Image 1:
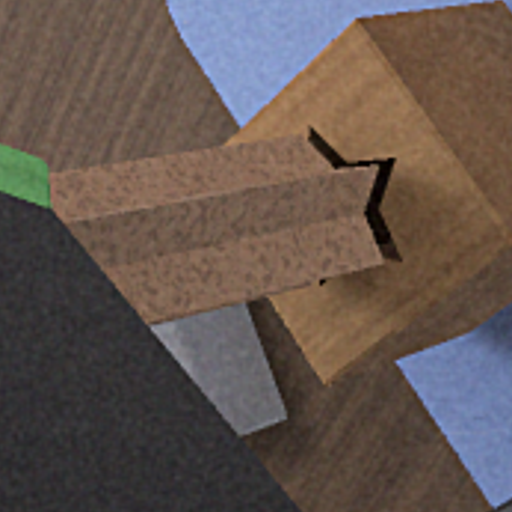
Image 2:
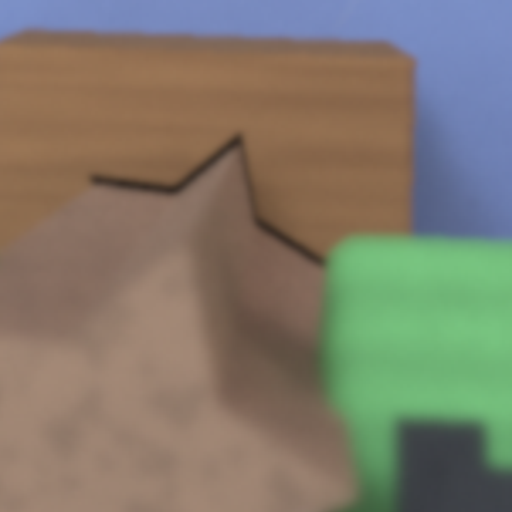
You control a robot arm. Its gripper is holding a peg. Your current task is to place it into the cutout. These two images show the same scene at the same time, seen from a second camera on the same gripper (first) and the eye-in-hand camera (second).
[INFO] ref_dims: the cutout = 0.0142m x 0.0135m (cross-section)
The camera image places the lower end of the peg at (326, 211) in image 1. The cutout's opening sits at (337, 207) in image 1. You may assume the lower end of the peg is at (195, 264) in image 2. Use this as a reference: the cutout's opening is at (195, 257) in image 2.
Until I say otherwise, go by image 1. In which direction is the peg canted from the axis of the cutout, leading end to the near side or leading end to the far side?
near side

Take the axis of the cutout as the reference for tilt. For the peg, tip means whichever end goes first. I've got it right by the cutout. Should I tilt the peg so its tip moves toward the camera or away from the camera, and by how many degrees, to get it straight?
Tip away from the camera, 2°

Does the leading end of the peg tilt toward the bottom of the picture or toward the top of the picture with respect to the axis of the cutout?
down

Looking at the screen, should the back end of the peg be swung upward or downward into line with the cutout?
downward
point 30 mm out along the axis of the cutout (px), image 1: (104, 266)
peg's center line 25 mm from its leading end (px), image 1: (122, 253)
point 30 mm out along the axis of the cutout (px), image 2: (185, 346)
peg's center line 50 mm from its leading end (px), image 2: (139, 393)
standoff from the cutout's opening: 1.9 mm
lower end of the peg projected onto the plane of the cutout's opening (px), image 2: (196, 259)
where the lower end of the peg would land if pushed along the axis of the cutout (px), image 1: (339, 208)
